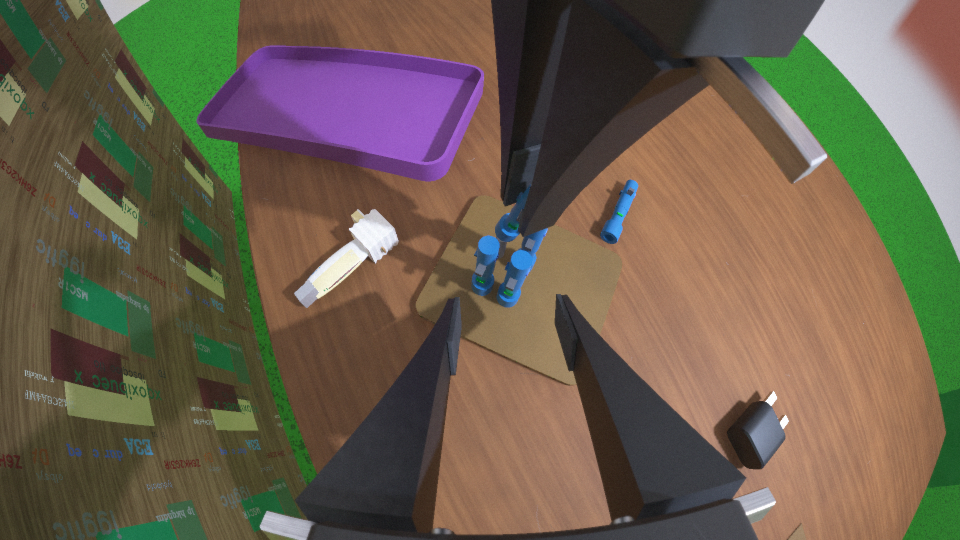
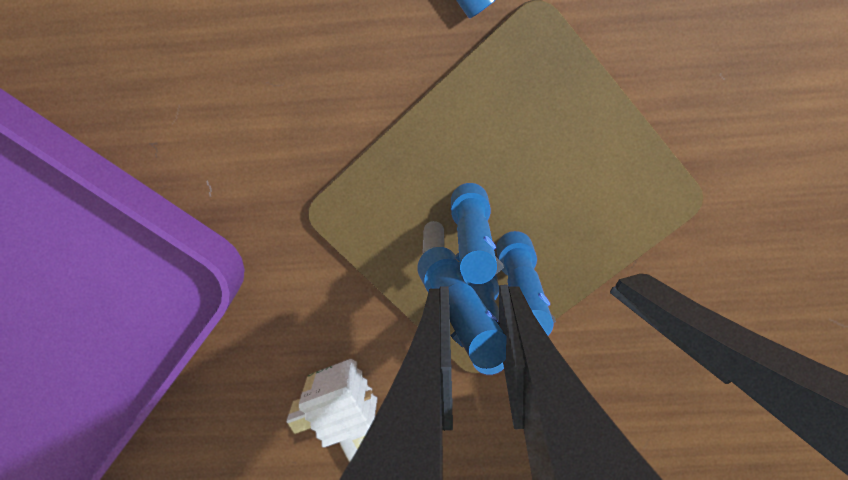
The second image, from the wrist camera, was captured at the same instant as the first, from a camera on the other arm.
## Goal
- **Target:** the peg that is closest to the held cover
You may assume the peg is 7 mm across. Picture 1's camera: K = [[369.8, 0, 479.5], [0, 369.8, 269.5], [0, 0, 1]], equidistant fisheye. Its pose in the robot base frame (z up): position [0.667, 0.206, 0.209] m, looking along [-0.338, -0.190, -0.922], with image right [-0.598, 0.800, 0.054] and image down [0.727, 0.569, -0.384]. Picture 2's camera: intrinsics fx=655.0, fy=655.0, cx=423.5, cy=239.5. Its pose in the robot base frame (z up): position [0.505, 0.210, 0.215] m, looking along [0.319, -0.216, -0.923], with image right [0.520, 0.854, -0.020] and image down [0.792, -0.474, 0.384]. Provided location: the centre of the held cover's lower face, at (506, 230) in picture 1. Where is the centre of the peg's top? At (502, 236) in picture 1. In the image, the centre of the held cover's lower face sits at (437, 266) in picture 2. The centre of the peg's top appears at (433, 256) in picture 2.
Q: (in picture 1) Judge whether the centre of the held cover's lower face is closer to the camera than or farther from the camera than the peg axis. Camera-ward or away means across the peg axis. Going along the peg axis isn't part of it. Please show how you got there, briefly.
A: Picture 1: leading end at (506, 230), peg at (502, 236)
Picture 2: leading end at (437, 266), peg at (433, 256)
Let g be the gap along the axis, d the offset away from picture 1's camera, and s the offset to the right in picture 1
s ≈ 1.3 mm
In picture 1 it looks 3.4 mm out along the axis: 0.48 g + 0.88 d - 0.01 s = 3.4
In picture 2 it looks 2.8 mm out along the axis: 0.41 g - 0.52 d - 0.75 s = 2.8
Solving: g = 8.3 mm, d = -0.7 mm
Answer: closer
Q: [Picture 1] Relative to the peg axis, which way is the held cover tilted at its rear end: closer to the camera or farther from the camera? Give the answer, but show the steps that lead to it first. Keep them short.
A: Leading end at (506, 230)
20 mm back along its center line: (516, 218)
If it were straight, that would be at (510, 211)
The difference has a component of 4.8 px closer to the camera
At about 1.73 px/mm, that's 4.8 / 1.73 = 2.8 mm
Its rear end leans asin(2.8 / 20) = 8° that way, so its leading end points farther from the camera
Answer: closer
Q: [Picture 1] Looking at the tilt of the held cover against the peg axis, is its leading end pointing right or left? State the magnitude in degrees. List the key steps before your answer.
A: Leading end at (506, 230)
20 mm back along its center line: (516, 218)
If it were straight, that would be at (510, 211)
The difference has a component of 7.4 px right
At about 2.05 px/mm, that's 7.4 / 2.05 = 3.6 mm
Its rear end leans asin(3.6 / 20) = 10° that way, so its leading end points left
Answer: left, 10 degrees
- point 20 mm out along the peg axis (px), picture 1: (506, 218)
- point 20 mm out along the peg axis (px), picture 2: (433, 285)
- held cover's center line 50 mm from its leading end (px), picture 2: (485, 342)
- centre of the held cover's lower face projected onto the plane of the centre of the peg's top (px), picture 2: (437, 254)
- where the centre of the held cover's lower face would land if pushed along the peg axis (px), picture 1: (504, 238)
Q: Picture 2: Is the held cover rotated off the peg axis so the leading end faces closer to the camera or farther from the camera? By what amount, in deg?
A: farther, 4 degrees
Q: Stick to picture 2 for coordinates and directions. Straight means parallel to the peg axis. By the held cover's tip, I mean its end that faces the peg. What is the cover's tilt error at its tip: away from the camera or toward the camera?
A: The tip is off by 4° away from the camera.
